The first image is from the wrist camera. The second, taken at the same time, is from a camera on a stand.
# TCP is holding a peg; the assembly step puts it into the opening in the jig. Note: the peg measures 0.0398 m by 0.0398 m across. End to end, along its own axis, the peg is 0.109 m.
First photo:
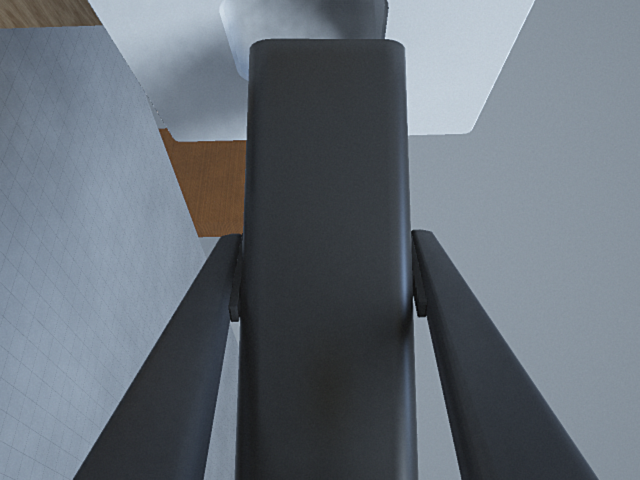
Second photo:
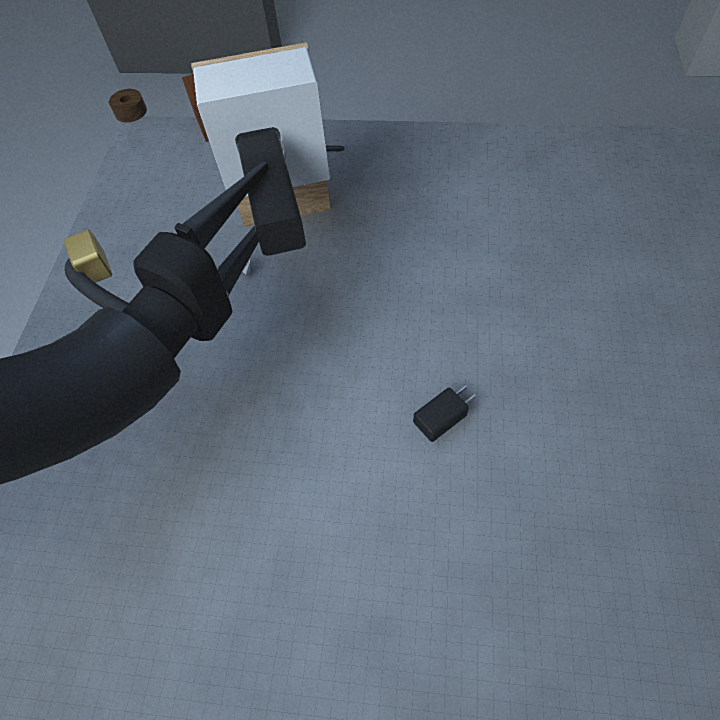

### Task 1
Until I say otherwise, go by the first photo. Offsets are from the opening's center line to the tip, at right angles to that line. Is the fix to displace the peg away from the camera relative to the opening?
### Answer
Yes
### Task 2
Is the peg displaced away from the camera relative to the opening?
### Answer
No
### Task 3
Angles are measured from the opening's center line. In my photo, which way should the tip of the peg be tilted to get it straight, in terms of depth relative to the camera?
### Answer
Away from the camera
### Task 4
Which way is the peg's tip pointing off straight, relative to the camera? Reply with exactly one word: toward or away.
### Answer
toward
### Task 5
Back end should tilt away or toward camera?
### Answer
toward
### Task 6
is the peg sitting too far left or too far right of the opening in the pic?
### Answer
too far right
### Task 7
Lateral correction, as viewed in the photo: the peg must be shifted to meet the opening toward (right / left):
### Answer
Left
